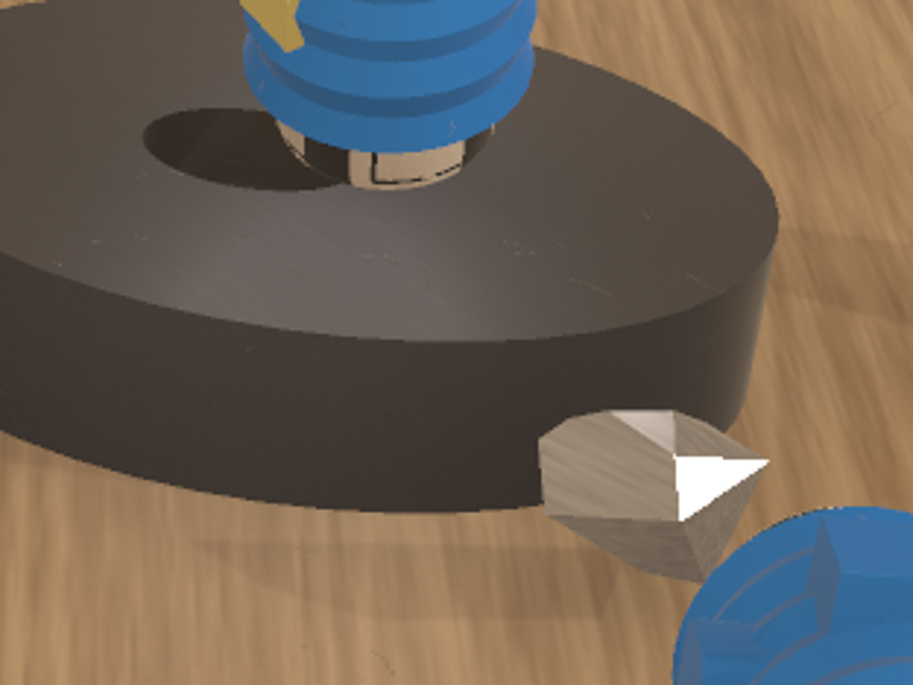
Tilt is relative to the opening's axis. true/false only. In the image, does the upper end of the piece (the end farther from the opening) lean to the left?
true
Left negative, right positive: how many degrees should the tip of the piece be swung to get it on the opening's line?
-5.1°
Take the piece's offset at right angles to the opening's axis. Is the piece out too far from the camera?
No
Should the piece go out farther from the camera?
Yes
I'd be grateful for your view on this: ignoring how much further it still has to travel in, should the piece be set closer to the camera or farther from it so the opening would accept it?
farther
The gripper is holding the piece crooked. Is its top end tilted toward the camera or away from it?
toward
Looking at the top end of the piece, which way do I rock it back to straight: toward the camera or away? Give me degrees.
Away from the camera, 21.2°
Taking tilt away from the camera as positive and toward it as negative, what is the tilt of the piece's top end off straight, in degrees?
-21.2°
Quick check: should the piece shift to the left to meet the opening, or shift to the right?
It should shift to the left.
